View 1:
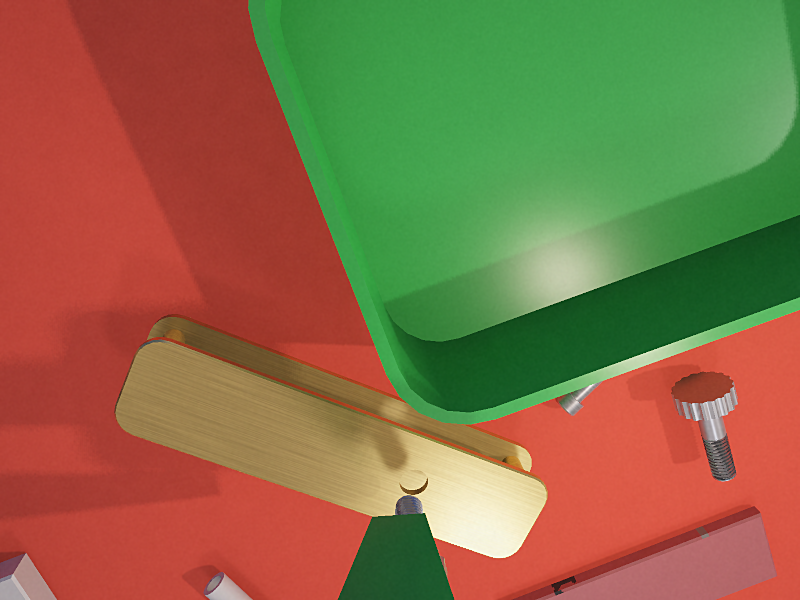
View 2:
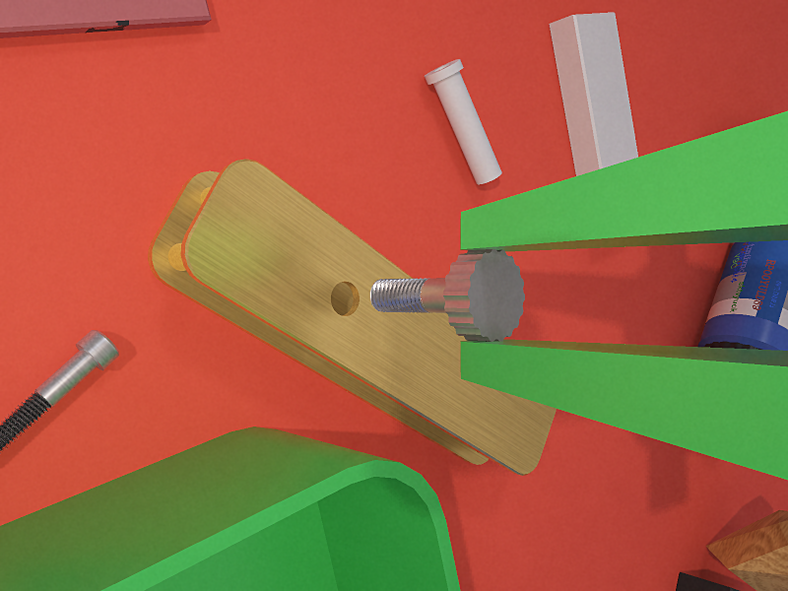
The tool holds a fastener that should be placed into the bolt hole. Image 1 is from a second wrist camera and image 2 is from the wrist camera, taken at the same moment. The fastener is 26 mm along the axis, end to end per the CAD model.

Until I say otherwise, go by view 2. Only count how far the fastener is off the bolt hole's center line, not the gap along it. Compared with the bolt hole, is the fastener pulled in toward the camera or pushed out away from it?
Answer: Pushed out
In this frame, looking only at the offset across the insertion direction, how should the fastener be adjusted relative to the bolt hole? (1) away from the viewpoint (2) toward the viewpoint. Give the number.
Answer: 2
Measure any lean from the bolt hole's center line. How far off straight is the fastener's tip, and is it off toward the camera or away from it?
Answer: 6°, toward the camera
